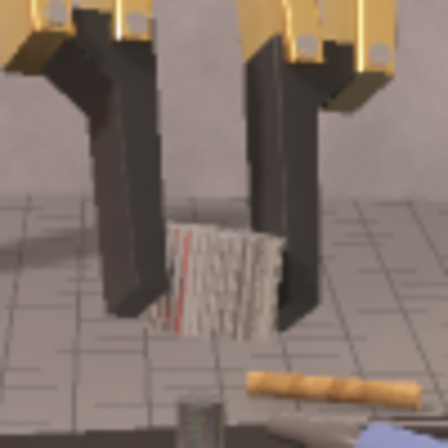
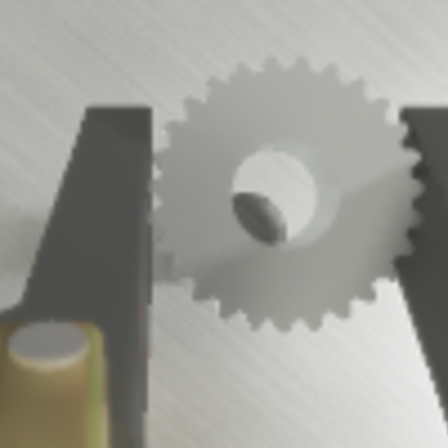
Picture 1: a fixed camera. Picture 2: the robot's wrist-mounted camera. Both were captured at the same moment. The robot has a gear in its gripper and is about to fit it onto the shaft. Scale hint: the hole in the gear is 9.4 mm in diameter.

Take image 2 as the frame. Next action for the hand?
Tilt the gear's rear end 8.0° to the right and 5.6° toward the top of the picture, pivoting on its leading end. Shift the gear 2.5 mm toward the bottom of the picture. Then guide it straight on.
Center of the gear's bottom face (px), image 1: (207, 332)
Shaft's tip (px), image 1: (200, 398)
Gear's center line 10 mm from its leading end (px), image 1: (214, 278)
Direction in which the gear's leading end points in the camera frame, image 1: [-0.12, 0.97, 0.20]
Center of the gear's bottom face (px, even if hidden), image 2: (269, 197)
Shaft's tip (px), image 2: (247, 232)
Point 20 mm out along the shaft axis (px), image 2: (288, 215)
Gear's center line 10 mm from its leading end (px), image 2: (277, 196)
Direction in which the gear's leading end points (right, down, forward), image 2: [0.00, -0.01, 1.00]
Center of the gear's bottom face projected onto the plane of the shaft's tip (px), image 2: (245, 209)
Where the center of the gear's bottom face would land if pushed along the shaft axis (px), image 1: (206, 401)
